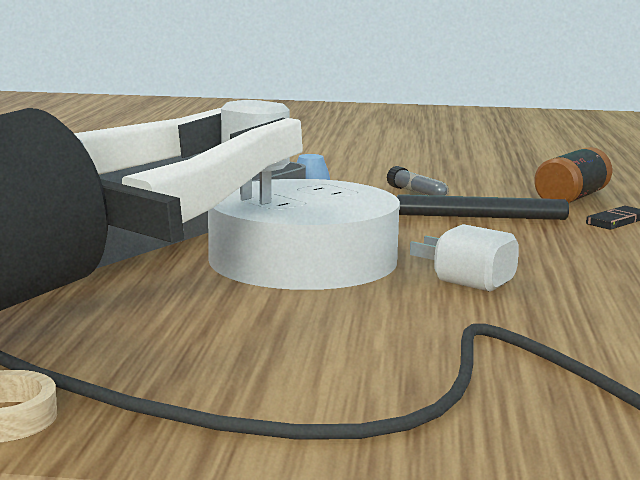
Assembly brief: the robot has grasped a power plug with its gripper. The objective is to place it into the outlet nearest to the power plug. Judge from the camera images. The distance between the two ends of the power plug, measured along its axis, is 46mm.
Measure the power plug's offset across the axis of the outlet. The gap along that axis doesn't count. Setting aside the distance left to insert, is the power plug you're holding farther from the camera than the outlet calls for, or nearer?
Nearer
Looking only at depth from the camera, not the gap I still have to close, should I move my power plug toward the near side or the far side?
Toward the far side.
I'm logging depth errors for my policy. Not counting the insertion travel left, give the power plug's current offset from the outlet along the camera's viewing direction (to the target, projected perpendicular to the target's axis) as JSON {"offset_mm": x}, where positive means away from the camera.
{"offset_mm": -7}
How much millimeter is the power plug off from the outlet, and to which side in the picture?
9 mm to the left
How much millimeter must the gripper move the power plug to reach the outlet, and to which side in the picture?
9 mm to the right
